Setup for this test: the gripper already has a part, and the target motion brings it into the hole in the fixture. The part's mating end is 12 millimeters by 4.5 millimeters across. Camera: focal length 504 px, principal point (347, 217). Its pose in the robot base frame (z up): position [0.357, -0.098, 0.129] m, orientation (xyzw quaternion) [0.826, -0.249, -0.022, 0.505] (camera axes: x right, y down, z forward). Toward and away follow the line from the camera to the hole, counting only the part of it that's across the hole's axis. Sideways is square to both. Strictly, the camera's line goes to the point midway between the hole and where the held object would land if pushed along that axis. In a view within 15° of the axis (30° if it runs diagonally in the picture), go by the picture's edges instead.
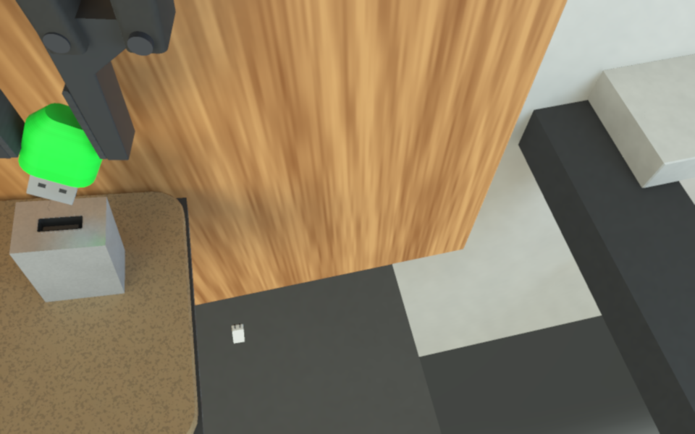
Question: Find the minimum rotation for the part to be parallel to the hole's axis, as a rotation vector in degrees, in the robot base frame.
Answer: [1, -1, 22]
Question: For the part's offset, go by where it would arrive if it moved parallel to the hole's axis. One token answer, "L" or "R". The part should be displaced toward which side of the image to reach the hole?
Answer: L
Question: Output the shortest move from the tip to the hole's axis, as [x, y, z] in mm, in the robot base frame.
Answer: [0.0, 0.0, 4.0]
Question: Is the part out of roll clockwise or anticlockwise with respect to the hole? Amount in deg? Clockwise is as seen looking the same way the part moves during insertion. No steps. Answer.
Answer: Clockwise, 10°
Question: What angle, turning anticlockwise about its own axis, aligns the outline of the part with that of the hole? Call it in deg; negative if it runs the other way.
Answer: 10
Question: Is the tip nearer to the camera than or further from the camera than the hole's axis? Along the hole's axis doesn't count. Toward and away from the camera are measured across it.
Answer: Further
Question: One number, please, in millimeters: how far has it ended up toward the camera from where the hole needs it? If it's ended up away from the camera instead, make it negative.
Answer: -3.7 mm
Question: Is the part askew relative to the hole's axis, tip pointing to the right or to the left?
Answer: Left
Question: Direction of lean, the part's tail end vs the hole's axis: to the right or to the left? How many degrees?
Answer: Right, 21°
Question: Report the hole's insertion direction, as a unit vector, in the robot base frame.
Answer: [-0.62, -0.78, 0.00]
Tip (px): (51, 193)
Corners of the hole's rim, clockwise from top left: (38, 218), (83, 215), (82, 228), (36, 232)
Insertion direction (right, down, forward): [-0.20, 0.53, 0.82]
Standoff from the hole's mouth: 10.4 mm
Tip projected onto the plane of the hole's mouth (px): (61, 212)
